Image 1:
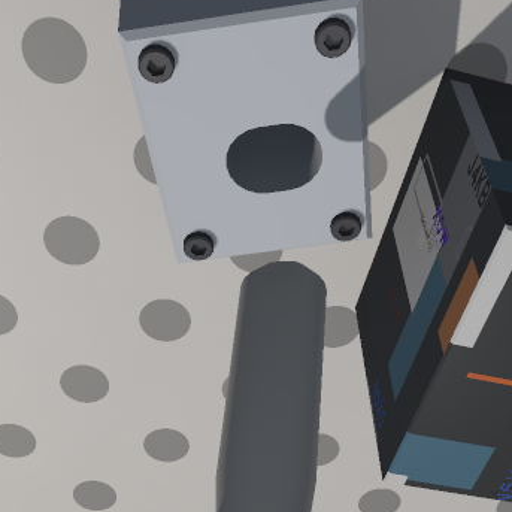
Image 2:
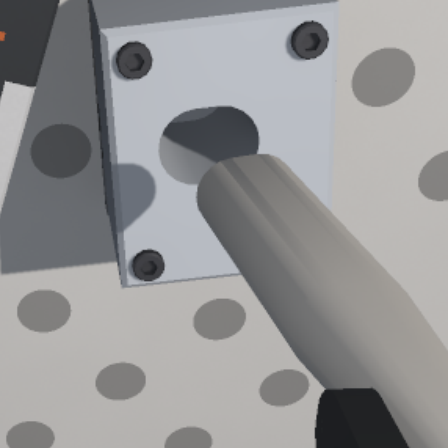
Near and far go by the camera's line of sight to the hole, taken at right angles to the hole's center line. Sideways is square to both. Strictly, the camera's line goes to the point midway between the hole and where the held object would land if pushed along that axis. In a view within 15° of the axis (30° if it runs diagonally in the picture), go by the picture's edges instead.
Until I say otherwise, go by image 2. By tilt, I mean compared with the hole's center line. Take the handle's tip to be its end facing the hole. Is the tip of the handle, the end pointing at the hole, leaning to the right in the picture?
No
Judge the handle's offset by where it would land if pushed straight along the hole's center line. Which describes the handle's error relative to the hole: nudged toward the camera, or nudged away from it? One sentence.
It's nudged toward the camera.
